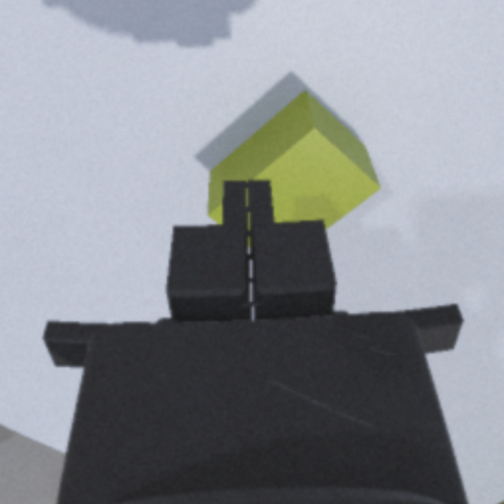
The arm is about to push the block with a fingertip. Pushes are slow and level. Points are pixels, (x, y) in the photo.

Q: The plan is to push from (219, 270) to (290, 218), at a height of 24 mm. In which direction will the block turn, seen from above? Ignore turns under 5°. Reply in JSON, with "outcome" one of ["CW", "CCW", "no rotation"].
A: {"outcome": "CCW"}
